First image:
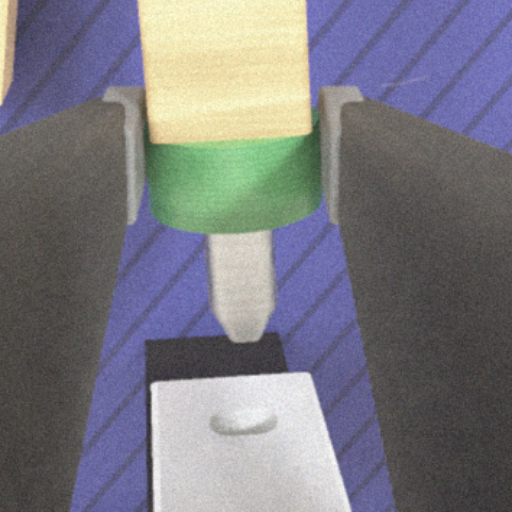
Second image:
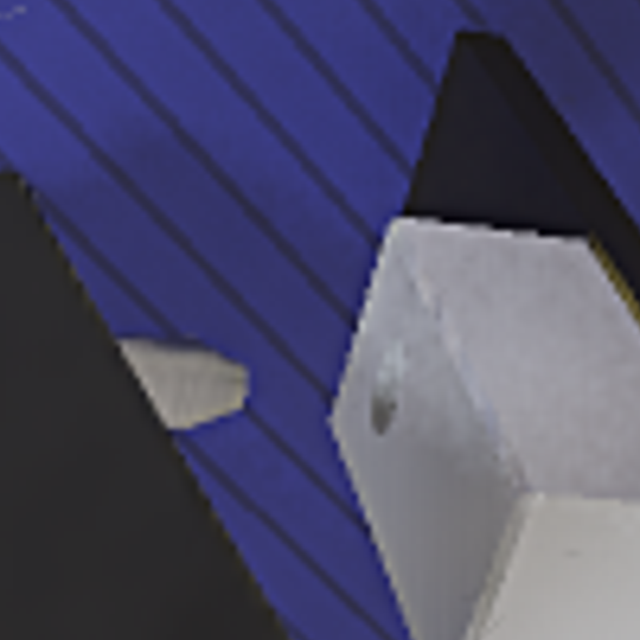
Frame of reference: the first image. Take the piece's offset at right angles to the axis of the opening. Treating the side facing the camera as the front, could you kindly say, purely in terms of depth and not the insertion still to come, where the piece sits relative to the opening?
In front of it

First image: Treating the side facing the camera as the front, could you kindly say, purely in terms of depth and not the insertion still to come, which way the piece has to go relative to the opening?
Toward the back

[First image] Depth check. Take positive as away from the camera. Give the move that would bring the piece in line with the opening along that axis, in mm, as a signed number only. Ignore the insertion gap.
+3

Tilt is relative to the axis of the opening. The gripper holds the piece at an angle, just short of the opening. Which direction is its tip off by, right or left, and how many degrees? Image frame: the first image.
Right, 3 degrees

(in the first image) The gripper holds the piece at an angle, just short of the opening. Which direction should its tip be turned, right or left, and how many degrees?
Left, 3 degrees

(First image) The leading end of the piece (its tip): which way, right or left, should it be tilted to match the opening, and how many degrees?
Left, 3°

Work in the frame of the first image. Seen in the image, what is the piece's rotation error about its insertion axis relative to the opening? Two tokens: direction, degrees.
clockwise 5
